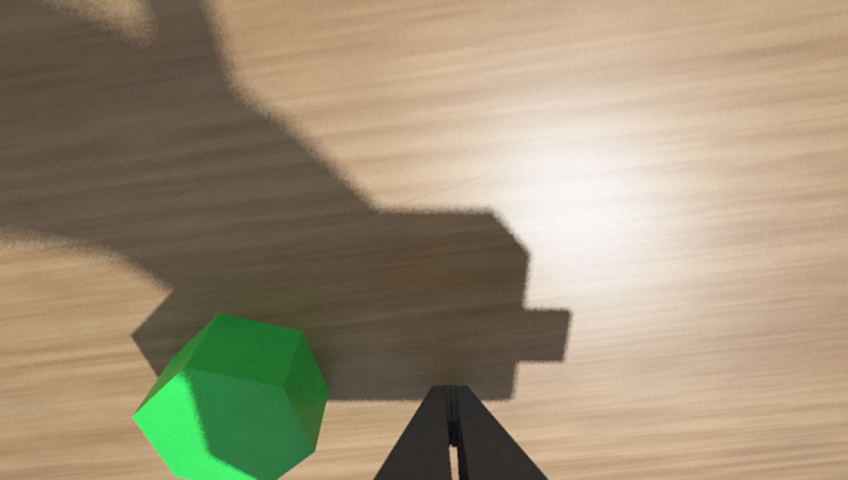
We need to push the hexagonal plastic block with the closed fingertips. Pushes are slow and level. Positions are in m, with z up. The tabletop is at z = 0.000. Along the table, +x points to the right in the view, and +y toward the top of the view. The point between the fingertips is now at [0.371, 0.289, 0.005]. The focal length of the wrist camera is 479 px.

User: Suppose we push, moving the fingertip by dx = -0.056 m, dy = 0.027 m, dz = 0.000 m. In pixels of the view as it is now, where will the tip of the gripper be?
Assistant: [263, 332]

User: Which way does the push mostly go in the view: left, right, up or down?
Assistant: left

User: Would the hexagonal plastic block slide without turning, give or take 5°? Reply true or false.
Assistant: false

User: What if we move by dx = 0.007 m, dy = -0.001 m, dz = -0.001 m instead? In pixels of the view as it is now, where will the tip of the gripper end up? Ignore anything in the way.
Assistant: [470, 397]
